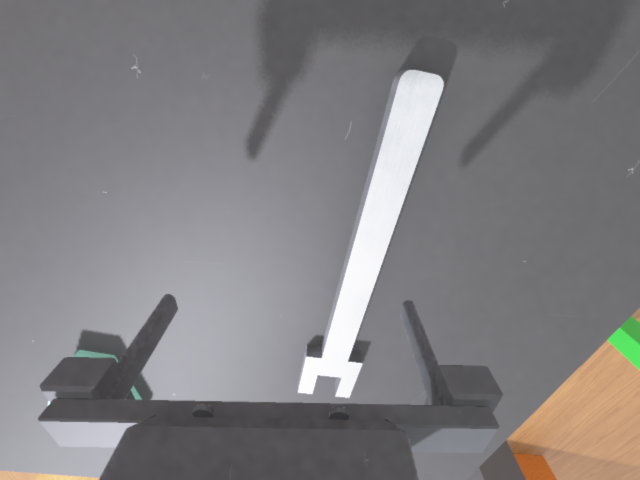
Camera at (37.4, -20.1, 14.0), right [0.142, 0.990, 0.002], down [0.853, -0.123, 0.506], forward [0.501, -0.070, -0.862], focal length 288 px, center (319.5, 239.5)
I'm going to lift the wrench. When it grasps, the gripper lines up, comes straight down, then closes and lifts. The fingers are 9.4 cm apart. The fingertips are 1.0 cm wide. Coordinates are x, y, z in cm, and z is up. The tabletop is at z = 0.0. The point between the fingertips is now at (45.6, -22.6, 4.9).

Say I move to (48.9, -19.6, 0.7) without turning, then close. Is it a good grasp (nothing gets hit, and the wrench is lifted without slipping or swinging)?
Yes.
